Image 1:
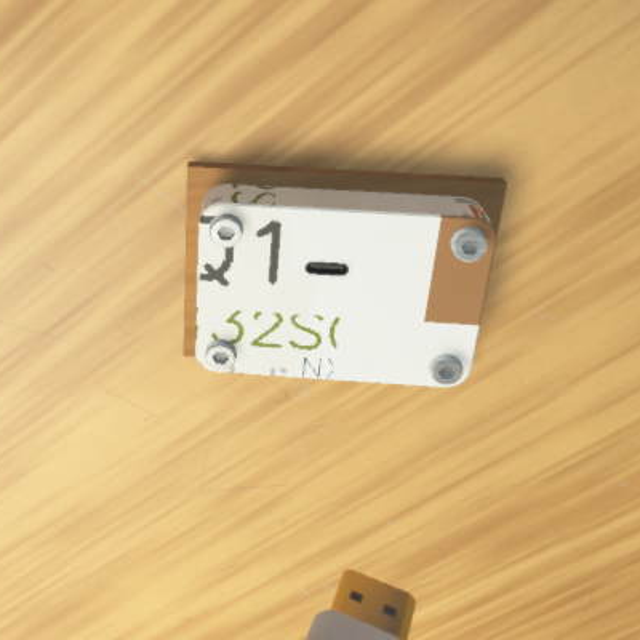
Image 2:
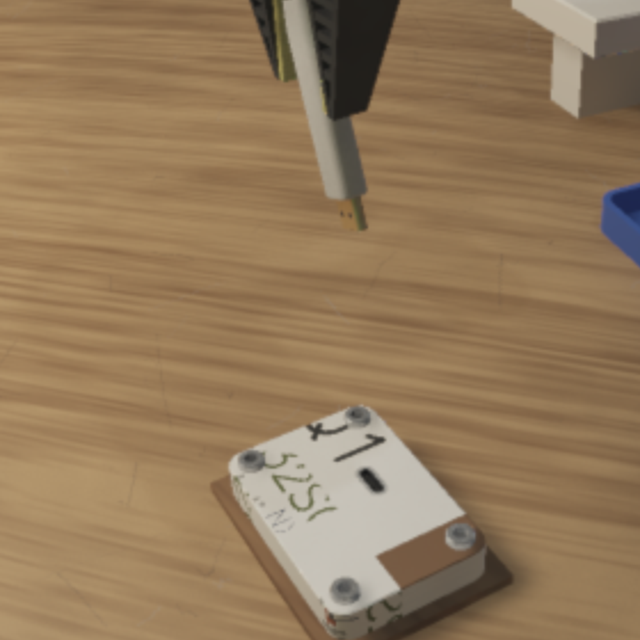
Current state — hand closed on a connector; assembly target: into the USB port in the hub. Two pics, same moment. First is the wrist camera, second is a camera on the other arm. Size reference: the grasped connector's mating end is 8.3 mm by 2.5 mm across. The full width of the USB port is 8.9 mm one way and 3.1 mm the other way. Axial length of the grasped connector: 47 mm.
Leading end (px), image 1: (378, 587)
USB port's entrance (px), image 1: (326, 268)
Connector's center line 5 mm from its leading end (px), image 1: (367, 625)
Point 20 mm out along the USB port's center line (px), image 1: (336, 326)
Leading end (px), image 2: (355, 228)
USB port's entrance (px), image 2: (371, 480)
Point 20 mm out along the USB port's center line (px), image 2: (367, 418)
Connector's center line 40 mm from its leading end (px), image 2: (308, 32)
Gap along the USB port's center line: 71 mm
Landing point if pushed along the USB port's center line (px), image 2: (371, 480)
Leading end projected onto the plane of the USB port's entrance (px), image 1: (326, 268)

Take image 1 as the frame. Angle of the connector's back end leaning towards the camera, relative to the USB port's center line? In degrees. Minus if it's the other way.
5

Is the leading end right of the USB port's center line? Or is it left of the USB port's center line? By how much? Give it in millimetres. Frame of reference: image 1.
0 mm

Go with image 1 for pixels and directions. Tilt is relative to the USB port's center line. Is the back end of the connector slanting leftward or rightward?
It slants leftward.

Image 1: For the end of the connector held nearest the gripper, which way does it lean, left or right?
left
